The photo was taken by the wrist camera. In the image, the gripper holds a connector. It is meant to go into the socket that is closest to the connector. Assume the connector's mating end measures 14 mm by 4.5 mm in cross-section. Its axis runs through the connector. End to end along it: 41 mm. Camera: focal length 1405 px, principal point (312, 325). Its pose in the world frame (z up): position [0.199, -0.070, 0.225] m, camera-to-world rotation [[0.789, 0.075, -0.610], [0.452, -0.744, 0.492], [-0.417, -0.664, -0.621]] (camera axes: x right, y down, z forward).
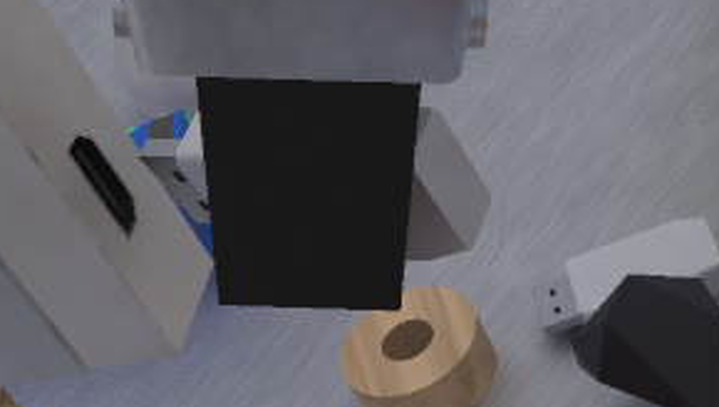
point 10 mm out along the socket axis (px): (172, 167)
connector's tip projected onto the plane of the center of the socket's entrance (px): (143, 182)
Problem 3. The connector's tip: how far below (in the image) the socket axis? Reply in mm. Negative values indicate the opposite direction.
1.1
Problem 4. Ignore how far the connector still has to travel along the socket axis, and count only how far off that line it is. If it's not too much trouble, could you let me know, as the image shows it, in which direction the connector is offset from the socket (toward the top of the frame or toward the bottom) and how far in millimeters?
Toward the bottom of the frame, 1.1 mm
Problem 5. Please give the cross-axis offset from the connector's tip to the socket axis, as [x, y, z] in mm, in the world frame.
[1.6, -5.9, 5.8]
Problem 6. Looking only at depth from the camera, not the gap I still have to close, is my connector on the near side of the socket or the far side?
It's on the far side.
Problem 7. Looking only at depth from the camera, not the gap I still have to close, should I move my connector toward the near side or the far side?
Toward the near side.
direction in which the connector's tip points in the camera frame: [-0.80, -0.08, 0.59]
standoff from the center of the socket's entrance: 4.8 mm
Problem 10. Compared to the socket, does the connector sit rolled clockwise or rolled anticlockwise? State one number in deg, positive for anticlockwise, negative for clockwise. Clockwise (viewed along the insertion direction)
9
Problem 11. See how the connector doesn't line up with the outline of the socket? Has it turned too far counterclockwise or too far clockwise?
counterclockwise
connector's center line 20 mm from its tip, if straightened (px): (311, 148)
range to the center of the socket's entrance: 17.7 cm
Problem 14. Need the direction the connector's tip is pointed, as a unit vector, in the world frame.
[-1.00, -0.01, 0.02]
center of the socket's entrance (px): (105, 181)
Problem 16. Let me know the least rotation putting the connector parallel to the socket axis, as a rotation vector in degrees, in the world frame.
[0, -1, 14]
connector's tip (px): (174, 176)
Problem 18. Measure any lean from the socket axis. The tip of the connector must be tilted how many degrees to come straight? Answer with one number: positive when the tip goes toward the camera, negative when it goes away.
+11°
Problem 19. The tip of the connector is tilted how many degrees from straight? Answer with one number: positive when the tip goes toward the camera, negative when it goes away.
-11°
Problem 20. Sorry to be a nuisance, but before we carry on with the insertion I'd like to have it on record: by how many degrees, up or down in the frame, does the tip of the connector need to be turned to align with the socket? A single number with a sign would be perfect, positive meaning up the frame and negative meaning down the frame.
-9°
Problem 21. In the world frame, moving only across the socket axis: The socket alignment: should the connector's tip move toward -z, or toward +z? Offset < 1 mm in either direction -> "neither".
+z
